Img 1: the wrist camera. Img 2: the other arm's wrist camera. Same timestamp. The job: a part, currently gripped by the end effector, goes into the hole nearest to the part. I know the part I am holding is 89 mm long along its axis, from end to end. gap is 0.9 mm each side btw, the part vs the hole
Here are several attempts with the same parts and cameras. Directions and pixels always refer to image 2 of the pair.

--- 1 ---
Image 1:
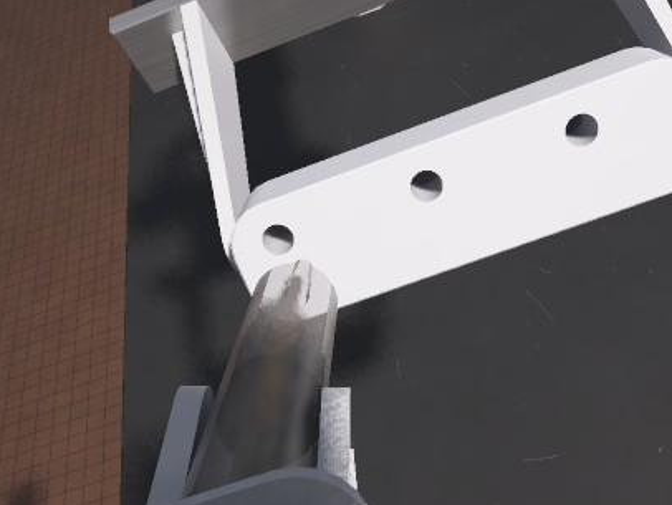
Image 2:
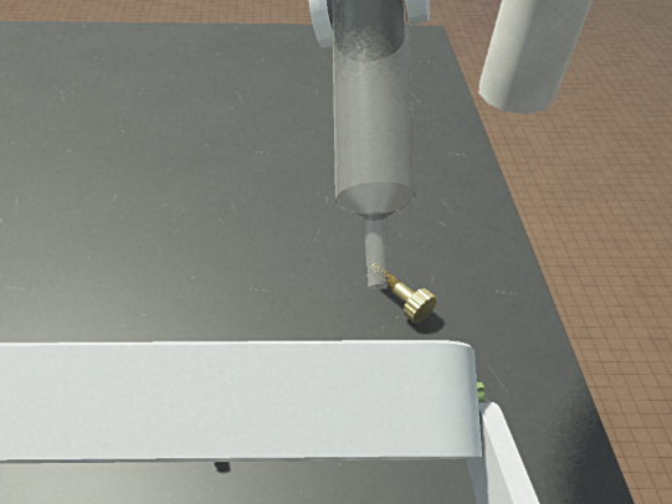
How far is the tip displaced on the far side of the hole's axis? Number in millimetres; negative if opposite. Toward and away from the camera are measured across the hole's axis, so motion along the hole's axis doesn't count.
+2.0
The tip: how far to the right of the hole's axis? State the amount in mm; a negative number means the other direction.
-5.0
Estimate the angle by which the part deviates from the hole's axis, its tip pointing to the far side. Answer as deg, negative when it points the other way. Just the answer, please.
0
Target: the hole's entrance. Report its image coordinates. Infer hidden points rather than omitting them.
(413, 349)
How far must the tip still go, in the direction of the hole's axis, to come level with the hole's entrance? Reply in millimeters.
10.7 mm

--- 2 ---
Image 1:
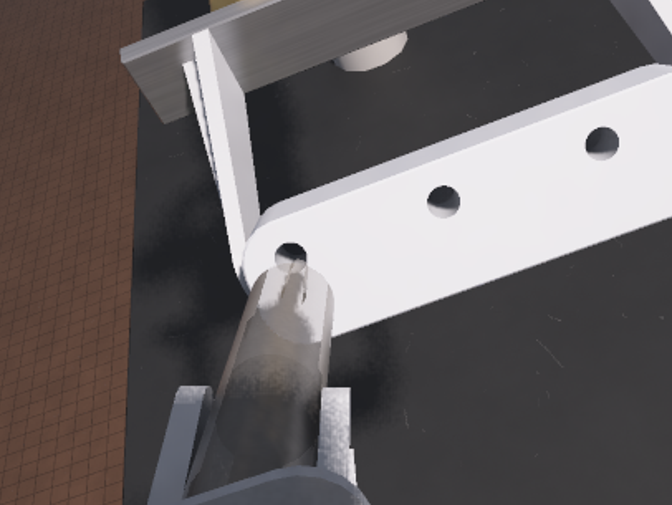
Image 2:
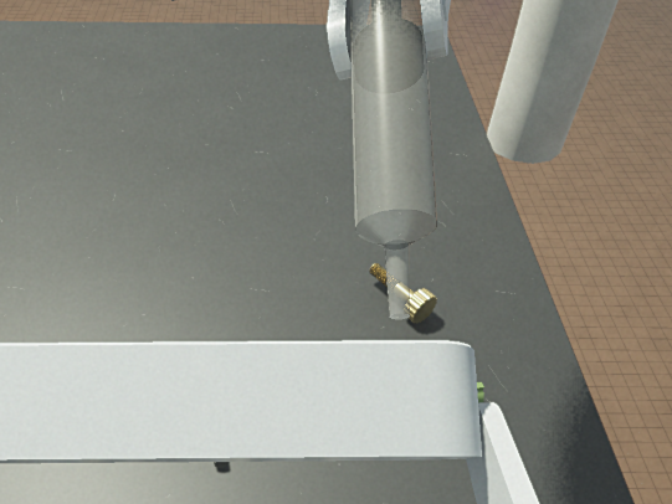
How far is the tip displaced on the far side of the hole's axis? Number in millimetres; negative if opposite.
+0.4
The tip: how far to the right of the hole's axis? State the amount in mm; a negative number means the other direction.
-1.8
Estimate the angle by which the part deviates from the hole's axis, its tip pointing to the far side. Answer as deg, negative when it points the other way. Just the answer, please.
-4
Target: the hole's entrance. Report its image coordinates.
(413, 349)
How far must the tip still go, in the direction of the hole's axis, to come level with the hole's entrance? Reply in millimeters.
5.3 mm

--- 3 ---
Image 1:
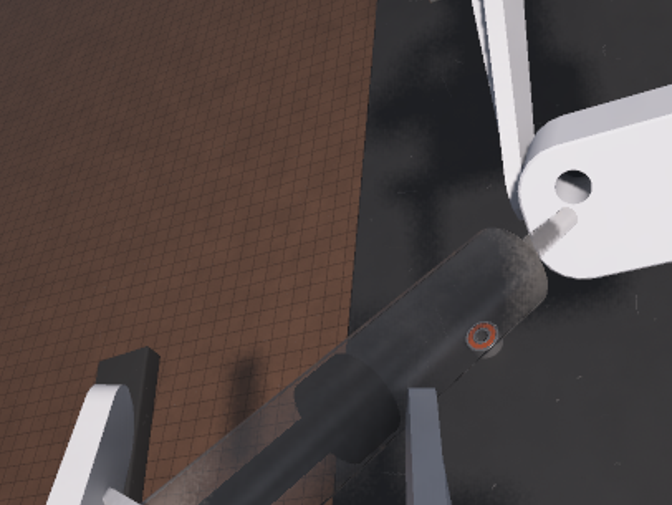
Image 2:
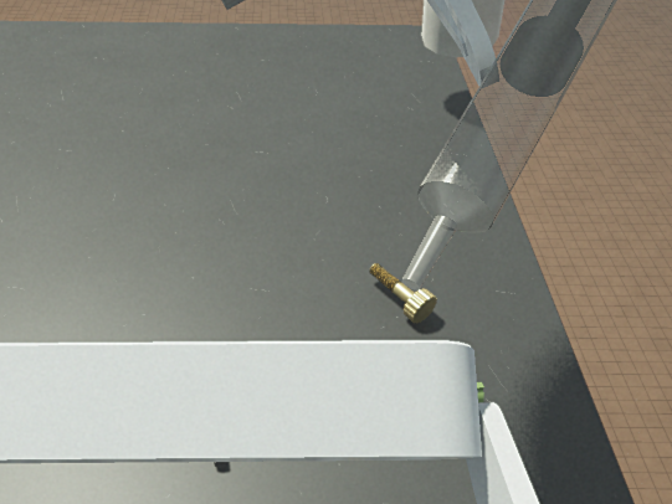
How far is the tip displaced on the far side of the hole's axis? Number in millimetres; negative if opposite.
+0.5
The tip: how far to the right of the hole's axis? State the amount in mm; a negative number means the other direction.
+0.1
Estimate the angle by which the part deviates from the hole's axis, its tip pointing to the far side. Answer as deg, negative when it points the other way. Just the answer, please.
-10
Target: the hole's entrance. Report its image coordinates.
(413, 349)
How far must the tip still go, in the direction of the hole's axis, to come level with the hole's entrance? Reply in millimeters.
10.3 mm

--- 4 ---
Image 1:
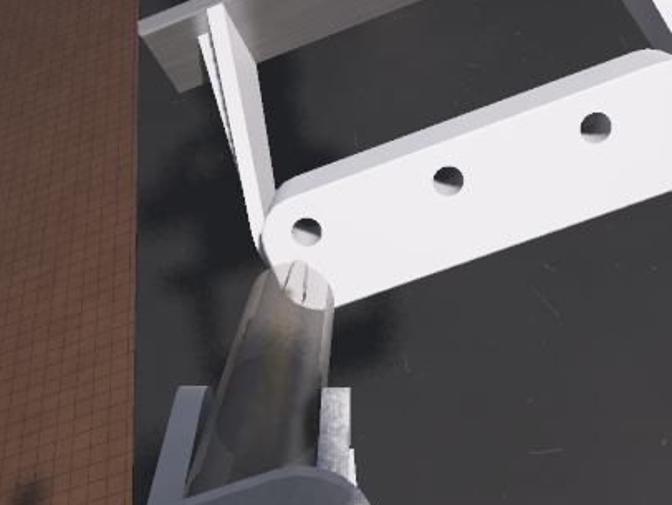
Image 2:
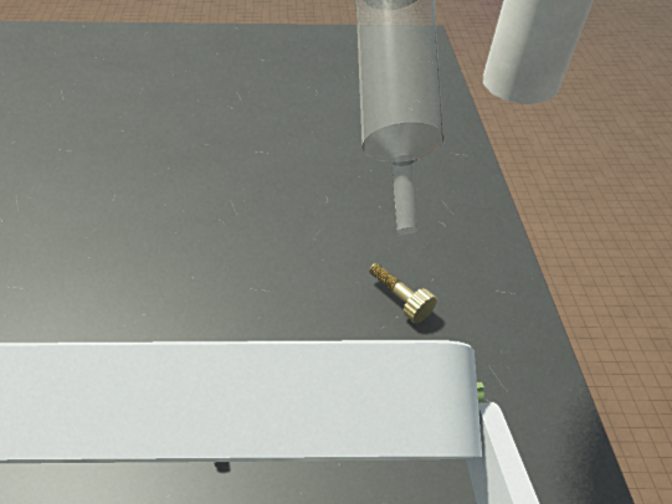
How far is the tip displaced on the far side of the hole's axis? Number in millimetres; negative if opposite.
0.0
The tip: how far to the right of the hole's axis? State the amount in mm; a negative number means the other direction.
0.0
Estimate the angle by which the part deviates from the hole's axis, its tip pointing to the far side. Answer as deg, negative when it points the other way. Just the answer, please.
0
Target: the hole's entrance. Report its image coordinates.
(413, 349)
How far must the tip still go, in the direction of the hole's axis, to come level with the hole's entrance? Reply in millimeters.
18.9 mm

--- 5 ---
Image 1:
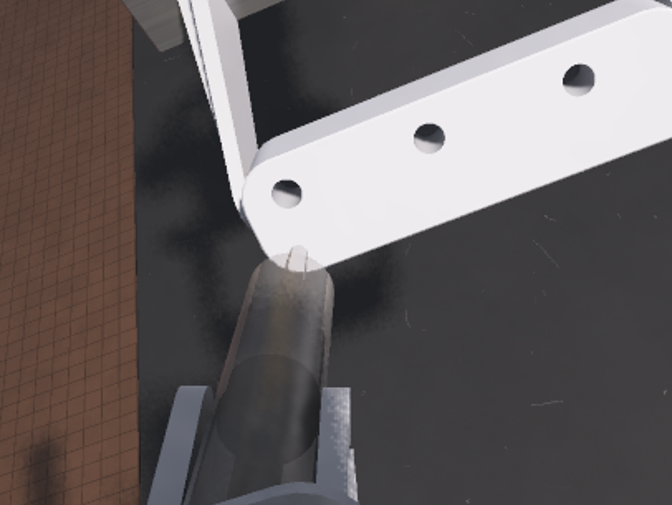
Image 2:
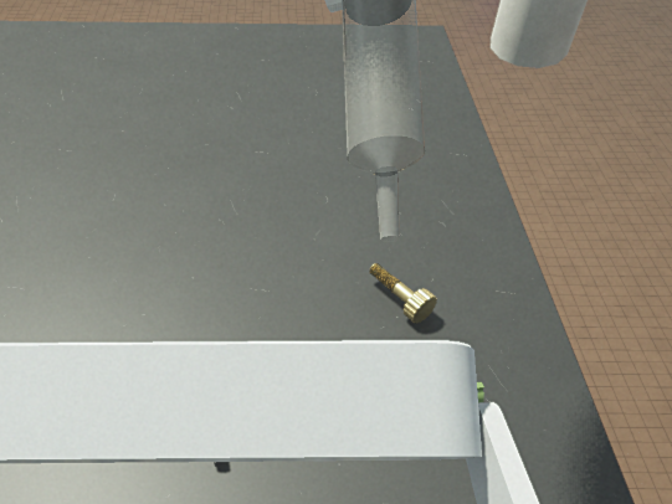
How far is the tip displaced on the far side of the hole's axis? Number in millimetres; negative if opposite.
+4.2
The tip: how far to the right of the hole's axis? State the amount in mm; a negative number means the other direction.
-2.8
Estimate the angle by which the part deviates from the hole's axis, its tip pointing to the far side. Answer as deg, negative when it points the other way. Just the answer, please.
0
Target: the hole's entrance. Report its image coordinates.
(413, 349)
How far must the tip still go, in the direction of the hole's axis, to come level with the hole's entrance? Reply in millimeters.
19.3 mm

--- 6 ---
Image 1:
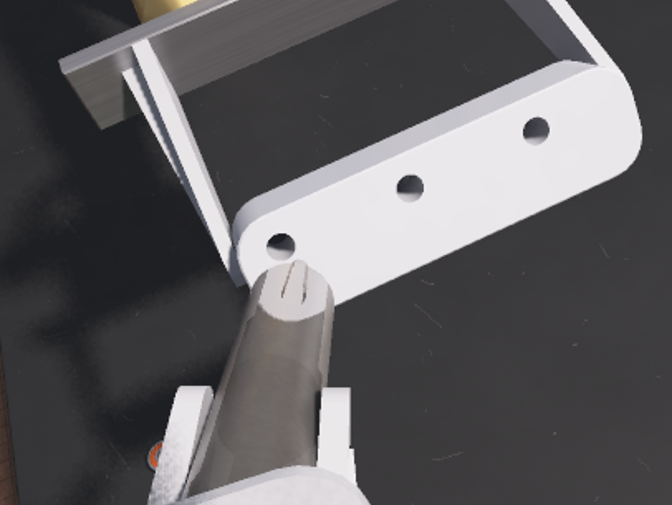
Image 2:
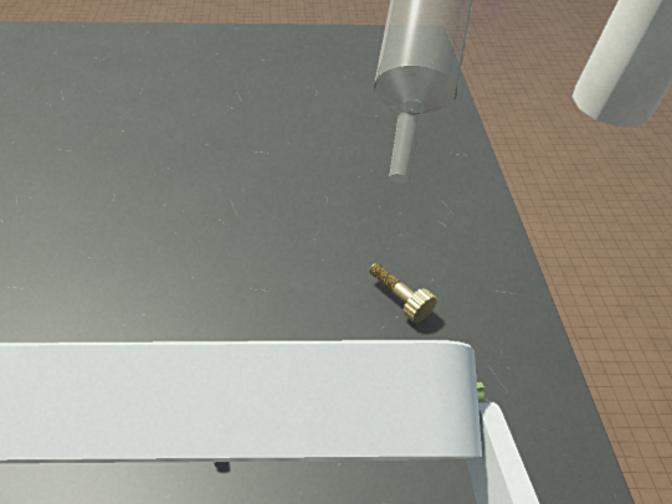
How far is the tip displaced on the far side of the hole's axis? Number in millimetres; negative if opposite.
-4.0
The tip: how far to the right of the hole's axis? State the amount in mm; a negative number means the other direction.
-0.8
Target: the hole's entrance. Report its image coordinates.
(413, 349)
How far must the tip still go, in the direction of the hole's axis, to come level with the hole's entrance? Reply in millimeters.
25.9 mm
